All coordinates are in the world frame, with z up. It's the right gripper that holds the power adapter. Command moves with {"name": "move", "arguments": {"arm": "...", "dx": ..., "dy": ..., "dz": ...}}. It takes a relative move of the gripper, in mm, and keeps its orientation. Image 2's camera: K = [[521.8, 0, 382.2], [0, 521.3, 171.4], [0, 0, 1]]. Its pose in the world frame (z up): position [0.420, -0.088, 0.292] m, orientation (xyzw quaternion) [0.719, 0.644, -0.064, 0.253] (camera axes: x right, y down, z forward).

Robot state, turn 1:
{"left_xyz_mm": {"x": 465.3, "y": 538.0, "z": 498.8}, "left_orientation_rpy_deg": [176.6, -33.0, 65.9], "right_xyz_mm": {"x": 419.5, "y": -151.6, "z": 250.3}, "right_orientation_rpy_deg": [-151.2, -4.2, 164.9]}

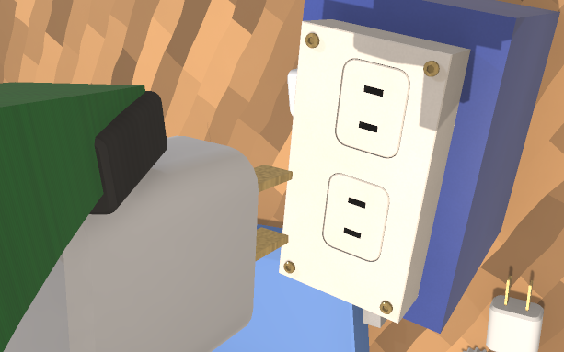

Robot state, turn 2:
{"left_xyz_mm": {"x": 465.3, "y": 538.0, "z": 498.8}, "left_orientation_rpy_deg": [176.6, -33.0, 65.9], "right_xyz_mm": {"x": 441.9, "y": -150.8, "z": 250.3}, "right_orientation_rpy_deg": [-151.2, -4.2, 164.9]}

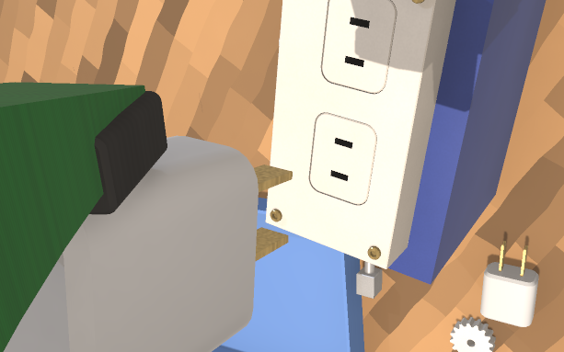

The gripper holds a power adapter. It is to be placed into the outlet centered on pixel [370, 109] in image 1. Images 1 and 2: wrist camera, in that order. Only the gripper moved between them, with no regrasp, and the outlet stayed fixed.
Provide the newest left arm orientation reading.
[176.6, -33.0, 65.9]
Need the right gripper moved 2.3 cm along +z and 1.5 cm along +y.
{"name": "move", "arguments": {"arm": "right", "dx": 0.0, "dy": 15.0, "dz": 23.0}}
